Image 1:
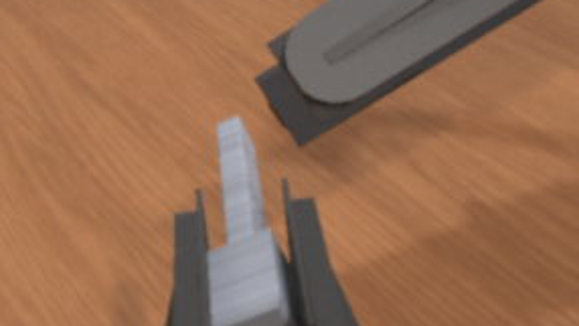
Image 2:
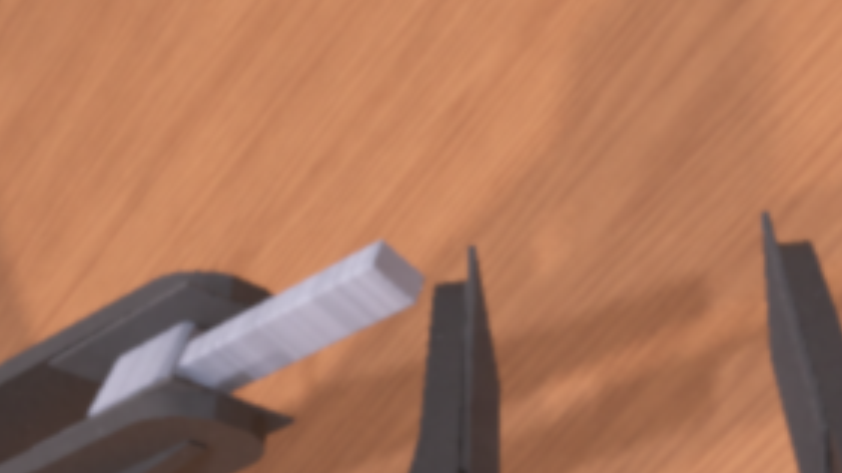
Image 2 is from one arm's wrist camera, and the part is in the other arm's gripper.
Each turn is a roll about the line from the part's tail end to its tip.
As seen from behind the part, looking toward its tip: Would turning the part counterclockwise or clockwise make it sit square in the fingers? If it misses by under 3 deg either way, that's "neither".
clockwise
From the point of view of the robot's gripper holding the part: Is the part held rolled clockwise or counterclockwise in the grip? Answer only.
counterclockwise
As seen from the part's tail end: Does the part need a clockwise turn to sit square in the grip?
yes
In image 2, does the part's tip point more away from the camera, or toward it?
toward
